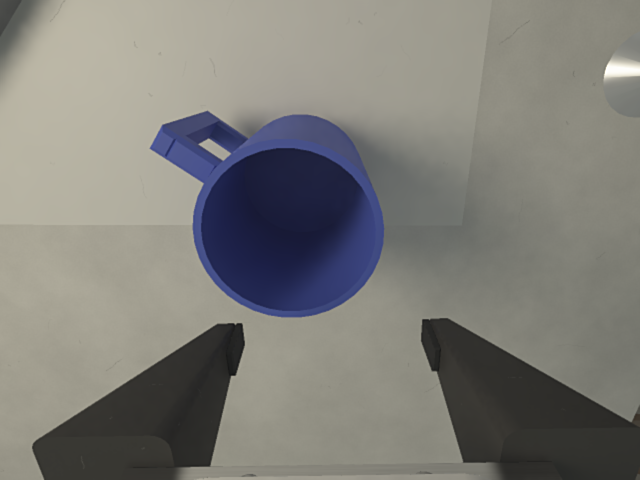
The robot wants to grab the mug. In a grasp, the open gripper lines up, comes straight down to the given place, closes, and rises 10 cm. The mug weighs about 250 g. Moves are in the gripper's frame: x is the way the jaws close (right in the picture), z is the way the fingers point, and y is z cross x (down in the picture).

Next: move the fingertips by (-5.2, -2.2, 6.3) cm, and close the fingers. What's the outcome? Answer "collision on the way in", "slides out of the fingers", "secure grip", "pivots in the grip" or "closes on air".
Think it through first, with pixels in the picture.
Open fingertips: (155, 220) and (285, 216)
Their height above the table: 7.8 cm
Way in: clear.
The fingers overlap it by 2.7 cm from their tips.
Width at the pads: 0.3 cm
Once gripped, the pads press on it head-on.
Weight: about 250 g
Center of mass: (287, 190), 3.3 cm horizontally from the middle of where it's gripped
The pads can hold that.
Answer: secure grip
